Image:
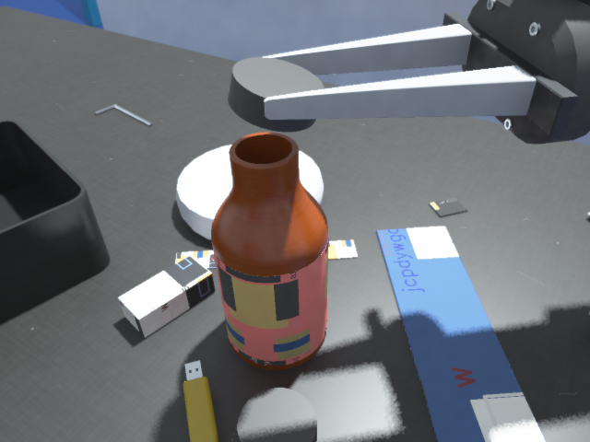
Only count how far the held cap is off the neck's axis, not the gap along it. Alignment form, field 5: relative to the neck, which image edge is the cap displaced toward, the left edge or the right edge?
Right edge
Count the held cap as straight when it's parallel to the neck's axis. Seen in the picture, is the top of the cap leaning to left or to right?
right
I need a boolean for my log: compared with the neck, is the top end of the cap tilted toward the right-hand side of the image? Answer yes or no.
yes
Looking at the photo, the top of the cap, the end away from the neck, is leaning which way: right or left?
right
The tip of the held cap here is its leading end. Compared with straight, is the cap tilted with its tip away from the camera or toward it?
It's tilted with its tip away from the camera.
